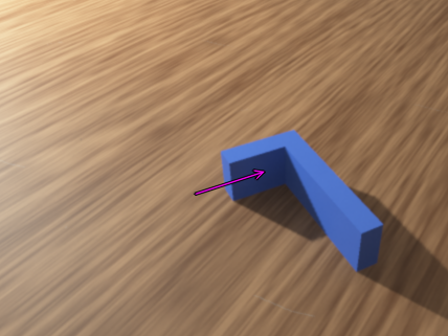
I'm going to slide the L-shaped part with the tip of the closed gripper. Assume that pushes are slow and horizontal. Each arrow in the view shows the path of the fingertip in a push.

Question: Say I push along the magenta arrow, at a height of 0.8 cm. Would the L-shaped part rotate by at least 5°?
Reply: Yes.
